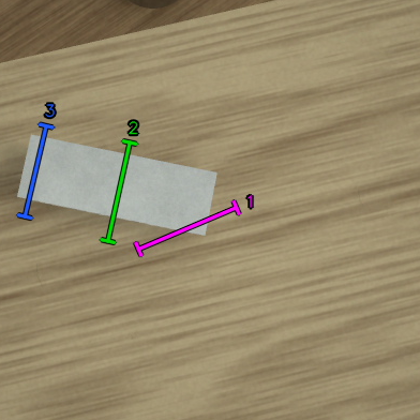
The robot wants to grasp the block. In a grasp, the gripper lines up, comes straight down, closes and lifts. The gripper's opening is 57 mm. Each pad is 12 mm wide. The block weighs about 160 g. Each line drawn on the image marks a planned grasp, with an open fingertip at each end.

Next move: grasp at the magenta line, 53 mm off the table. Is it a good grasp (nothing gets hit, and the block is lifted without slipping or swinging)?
No
